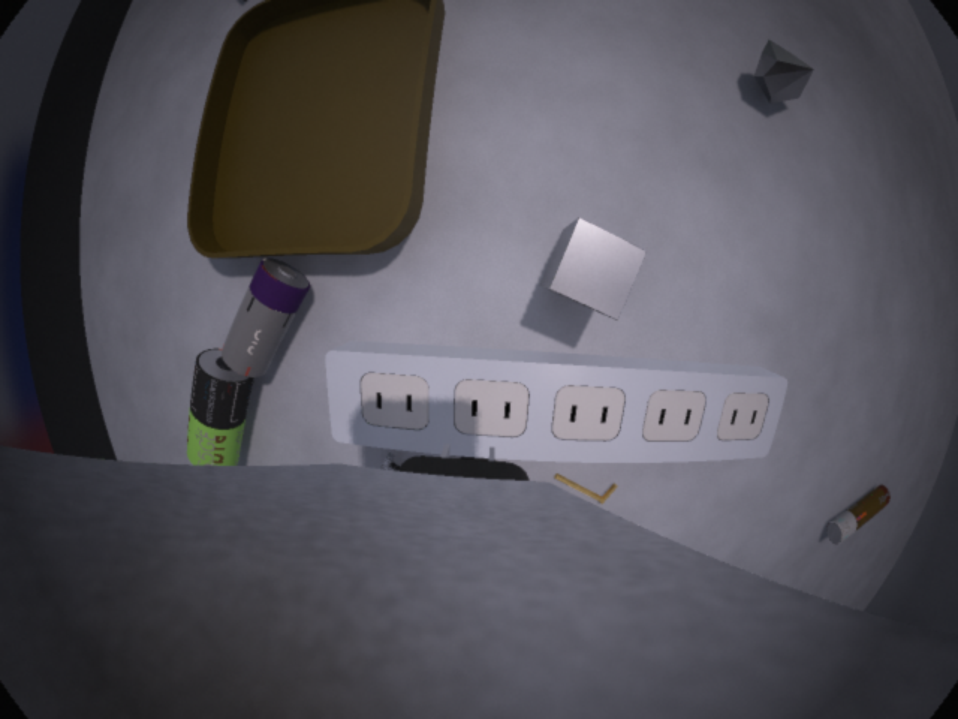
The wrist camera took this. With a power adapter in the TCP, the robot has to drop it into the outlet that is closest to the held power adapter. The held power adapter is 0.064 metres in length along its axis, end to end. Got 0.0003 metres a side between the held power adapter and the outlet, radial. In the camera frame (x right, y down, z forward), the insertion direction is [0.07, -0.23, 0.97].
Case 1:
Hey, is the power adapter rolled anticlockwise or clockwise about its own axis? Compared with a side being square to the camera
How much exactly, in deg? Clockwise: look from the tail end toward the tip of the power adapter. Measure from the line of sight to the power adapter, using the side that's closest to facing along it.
6 degrees anticlockwise
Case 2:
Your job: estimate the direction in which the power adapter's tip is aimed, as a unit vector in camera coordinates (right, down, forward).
[0.06, -0.23, 0.97]
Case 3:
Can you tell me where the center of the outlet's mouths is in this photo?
(490, 409)
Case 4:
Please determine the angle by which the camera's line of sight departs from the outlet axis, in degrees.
22
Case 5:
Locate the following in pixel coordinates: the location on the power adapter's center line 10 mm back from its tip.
(466, 473)
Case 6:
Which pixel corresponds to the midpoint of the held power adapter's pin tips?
(469, 454)
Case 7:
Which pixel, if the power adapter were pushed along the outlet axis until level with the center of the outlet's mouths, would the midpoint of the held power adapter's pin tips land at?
(479, 406)
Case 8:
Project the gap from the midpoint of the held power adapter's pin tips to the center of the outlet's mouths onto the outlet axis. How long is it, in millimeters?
39 mm
